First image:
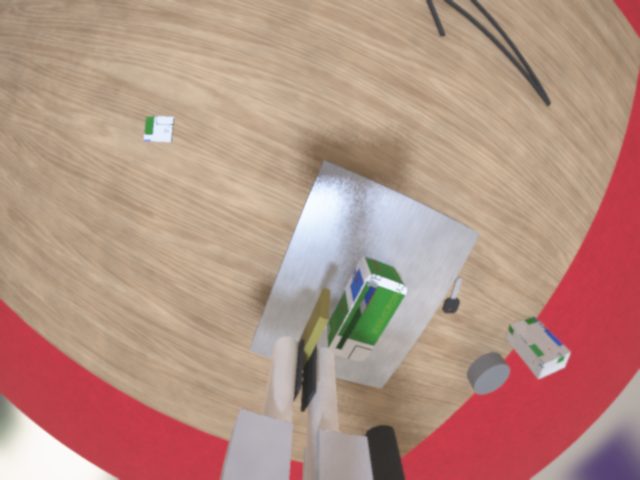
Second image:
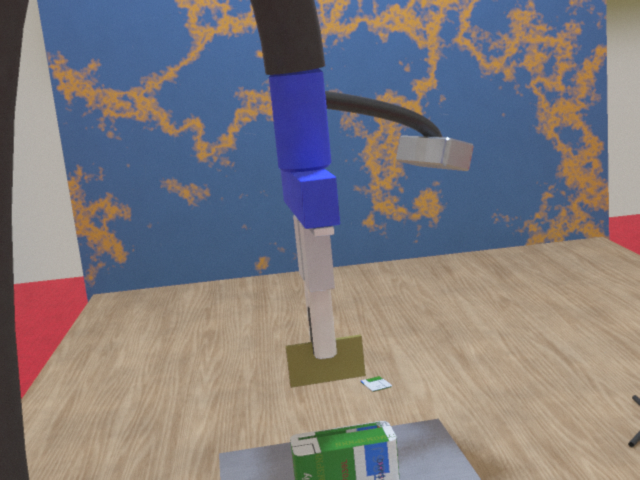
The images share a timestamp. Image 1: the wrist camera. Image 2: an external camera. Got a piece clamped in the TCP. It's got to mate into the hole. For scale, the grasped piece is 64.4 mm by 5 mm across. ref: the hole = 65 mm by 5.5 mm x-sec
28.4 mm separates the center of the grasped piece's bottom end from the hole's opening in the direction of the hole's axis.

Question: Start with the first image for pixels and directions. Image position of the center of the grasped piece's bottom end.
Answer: (309, 326)
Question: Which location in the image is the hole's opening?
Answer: (354, 320)
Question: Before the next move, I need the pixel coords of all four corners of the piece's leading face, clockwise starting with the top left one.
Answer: (323, 287), (330, 289), (297, 359), (290, 357)
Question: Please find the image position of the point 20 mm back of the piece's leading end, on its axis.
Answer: (306, 344)
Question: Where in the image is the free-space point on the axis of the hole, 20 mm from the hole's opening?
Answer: (357, 335)
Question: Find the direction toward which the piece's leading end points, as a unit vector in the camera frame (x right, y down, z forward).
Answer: [0.06, -0.29, 0.95]
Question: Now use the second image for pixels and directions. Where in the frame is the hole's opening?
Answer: (338, 432)
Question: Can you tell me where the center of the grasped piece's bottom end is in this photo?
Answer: (328, 381)
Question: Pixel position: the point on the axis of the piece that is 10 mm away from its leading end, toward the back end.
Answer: (326, 369)
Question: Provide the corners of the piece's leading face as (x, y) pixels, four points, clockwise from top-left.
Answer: (290, 386), (364, 374), (365, 376), (290, 387)
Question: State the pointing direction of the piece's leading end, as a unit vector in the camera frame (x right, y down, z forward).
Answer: [0.11, 0.98, 0.15]
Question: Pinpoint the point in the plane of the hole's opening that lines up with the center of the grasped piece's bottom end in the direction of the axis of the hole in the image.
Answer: (331, 412)
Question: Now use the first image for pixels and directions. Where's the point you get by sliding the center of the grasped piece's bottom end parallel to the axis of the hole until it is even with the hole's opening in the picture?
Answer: (310, 305)
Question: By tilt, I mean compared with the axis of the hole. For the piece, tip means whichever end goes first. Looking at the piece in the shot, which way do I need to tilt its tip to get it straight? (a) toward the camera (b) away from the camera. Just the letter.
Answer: a
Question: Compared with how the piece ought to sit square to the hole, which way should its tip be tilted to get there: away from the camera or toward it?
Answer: Toward it
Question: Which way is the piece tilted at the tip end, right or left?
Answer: Right
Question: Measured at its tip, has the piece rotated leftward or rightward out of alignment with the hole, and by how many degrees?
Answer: Rightward, 4°
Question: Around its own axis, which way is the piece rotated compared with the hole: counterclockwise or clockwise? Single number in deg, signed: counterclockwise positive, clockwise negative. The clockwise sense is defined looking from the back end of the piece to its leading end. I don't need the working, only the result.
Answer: 1
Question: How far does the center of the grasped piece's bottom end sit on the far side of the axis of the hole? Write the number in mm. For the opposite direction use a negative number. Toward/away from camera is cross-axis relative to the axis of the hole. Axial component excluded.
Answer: -18
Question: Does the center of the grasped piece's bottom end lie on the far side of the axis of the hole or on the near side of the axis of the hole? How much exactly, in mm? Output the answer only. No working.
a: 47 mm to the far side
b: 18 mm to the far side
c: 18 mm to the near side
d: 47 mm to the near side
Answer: c
